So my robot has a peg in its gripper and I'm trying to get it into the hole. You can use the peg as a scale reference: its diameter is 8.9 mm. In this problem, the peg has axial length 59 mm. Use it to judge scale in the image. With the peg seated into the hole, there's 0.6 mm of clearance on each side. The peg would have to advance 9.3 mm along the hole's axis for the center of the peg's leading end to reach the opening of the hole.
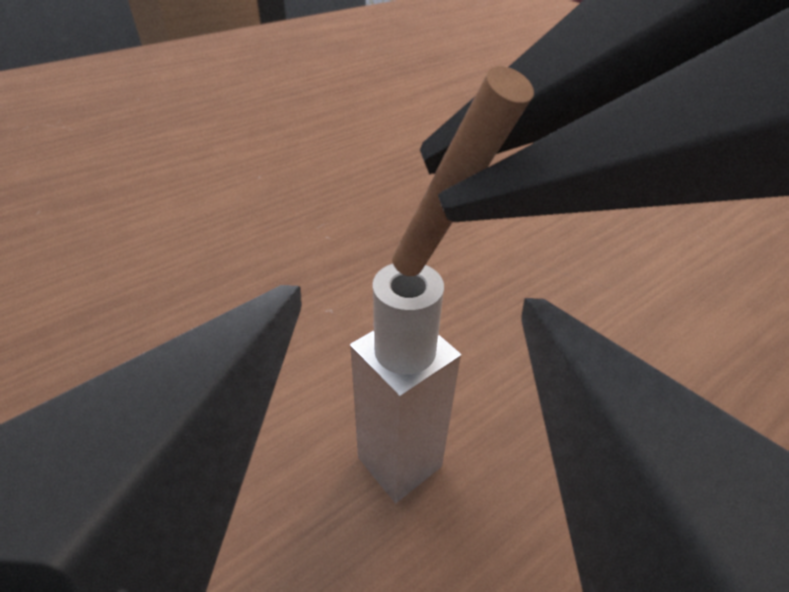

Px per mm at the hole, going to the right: 3.5
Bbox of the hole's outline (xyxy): [390, 272, 426, 296]
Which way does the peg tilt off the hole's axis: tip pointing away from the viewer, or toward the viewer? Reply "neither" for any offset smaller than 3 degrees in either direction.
Away
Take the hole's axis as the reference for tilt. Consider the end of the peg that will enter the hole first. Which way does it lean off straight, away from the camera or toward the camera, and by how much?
Away from the camera, 16°
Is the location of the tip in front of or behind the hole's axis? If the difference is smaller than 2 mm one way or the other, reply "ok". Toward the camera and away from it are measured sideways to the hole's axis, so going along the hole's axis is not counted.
ok
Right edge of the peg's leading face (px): (423, 265)
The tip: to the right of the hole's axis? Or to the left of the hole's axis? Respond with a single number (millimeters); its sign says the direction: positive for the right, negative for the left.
-0.4
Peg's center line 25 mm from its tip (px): (441, 204)
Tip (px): (407, 262)
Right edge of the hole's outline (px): (426, 285)
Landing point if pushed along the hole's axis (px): (406, 287)
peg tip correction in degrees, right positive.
16
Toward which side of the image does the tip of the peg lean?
Left
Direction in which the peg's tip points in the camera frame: [-0.28, 0.47, 0.84]
